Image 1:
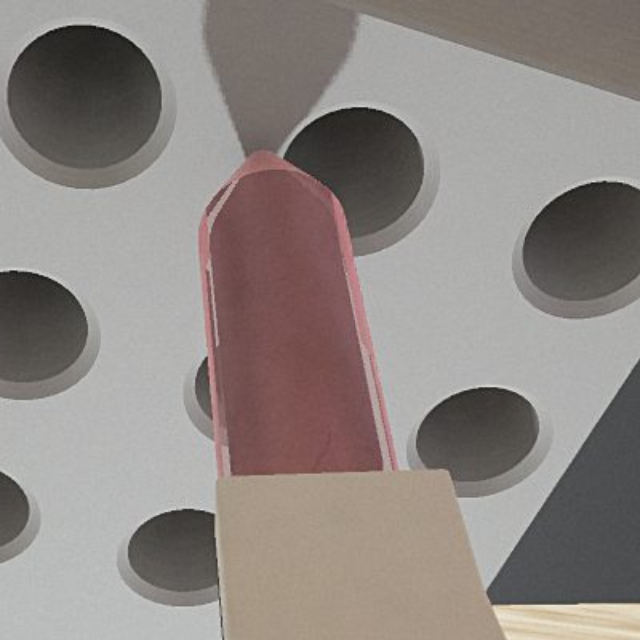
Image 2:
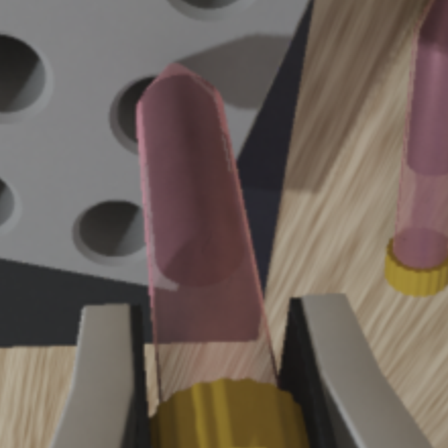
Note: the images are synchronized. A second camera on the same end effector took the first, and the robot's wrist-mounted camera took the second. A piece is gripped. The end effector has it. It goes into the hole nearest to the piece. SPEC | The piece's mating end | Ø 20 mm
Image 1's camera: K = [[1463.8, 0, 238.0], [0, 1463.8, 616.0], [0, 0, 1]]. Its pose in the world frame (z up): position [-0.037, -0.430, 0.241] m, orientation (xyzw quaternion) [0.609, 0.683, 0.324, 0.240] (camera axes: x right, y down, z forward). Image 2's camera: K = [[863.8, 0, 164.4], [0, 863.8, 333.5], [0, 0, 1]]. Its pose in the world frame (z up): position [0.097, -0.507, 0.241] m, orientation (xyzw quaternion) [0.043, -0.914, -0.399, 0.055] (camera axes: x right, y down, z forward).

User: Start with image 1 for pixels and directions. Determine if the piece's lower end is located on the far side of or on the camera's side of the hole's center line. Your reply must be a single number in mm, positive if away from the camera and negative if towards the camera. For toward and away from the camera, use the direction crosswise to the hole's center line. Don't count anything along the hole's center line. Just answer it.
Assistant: -6.5
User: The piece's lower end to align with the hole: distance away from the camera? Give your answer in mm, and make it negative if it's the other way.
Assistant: 6.5
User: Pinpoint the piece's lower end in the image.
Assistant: [262, 165]
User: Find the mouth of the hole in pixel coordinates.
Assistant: [353, 182]
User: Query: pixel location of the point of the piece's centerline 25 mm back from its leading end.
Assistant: [277, 267]
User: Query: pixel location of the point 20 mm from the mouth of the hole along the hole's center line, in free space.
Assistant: [371, 261]
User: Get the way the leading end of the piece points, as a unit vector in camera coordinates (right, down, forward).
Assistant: [-0.07, -0.73, 0.68]
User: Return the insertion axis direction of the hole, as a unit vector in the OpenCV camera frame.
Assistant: [-0.07, -0.73, 0.68]
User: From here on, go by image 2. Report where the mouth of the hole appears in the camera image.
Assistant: [158, 117]
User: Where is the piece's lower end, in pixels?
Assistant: [174, 72]
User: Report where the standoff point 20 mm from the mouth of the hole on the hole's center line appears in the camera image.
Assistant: [164, 165]
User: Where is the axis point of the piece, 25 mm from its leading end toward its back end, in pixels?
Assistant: [182, 131]
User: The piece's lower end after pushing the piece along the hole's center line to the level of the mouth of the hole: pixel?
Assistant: [174, 69]
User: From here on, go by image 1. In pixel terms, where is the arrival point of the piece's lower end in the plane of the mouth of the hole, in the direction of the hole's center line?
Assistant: [261, 161]
